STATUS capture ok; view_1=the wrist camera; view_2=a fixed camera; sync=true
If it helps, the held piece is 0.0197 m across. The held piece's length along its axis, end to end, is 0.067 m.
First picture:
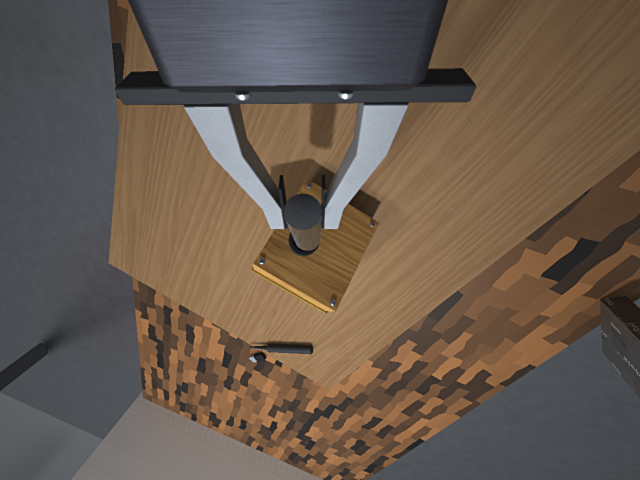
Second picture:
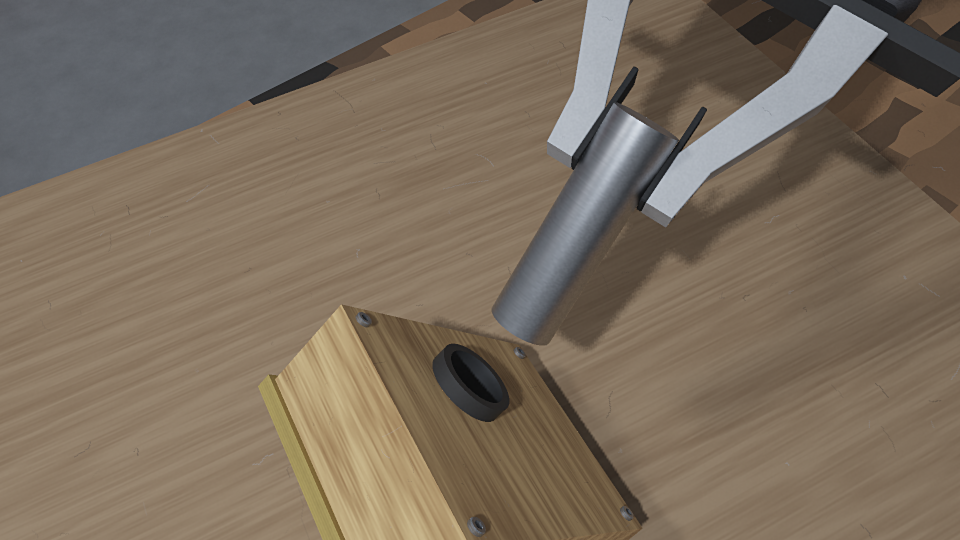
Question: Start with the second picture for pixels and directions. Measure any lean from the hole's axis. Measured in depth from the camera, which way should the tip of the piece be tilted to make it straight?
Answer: Toward the camera
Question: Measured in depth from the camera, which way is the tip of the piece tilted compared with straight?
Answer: Away from the camera
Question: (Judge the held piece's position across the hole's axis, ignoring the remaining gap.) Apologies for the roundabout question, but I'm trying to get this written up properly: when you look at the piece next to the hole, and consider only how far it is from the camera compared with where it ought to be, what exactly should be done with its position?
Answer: Move it farther from the camera
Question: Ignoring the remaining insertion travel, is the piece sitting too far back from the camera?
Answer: No.
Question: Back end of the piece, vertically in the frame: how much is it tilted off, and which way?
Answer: 12°, up
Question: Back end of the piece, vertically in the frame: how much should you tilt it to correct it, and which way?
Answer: 12°, down
